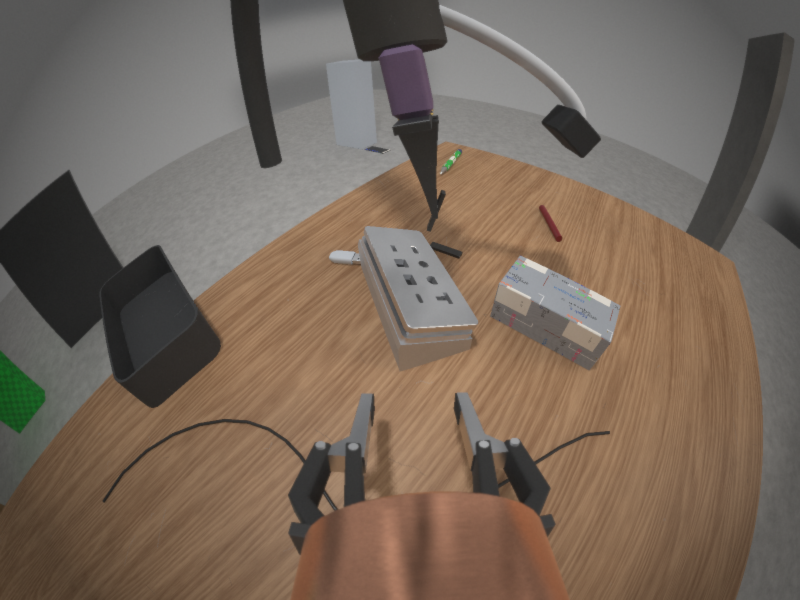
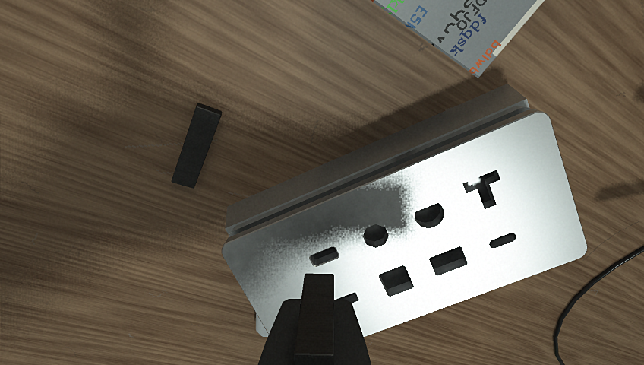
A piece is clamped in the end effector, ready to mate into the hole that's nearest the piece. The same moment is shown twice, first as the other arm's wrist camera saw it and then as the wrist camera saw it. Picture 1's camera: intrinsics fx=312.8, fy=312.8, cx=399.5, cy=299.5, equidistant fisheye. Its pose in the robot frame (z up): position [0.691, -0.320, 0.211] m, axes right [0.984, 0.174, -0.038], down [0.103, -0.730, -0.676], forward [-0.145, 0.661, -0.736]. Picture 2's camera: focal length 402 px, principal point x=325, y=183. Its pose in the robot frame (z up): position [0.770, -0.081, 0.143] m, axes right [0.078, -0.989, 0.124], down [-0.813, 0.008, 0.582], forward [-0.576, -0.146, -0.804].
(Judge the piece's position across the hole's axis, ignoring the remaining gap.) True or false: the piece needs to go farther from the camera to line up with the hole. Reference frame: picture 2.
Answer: True

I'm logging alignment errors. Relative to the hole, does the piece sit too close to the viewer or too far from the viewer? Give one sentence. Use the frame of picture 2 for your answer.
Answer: It sits too close to the viewer.

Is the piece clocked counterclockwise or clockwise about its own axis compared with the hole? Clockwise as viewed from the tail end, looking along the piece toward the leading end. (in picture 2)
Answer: Clockwise

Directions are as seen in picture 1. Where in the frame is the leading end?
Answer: x=428, y=229

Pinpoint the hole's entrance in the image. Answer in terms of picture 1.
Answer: x=414, y=249

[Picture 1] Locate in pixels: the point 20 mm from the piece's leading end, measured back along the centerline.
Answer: x=436, y=209

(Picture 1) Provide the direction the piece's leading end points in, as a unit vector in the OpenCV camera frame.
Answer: [-0.29, 0.72, 0.63]

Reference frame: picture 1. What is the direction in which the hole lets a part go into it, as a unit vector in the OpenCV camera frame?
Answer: [-0.29, 0.72, 0.63]

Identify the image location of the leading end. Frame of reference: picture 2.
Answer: x=319, y=278

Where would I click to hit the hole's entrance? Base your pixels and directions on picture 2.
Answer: x=324, y=256

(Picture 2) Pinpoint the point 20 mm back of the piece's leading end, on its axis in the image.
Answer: x=316, y=317

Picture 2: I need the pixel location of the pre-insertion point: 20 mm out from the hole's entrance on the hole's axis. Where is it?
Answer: x=322, y=285

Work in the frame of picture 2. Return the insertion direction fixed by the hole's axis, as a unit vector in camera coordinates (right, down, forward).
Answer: [0.02, -0.30, 0.95]

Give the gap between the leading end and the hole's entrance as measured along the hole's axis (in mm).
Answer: 23.4

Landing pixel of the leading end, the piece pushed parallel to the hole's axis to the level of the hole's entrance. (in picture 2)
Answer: x=321, y=245

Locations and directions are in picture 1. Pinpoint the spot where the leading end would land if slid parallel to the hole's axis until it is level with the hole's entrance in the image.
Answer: x=420, y=250

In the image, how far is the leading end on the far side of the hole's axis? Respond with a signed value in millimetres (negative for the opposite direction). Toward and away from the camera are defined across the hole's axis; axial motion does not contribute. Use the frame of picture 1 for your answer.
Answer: 1.7

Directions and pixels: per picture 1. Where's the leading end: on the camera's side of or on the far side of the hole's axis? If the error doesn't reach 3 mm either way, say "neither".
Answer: neither
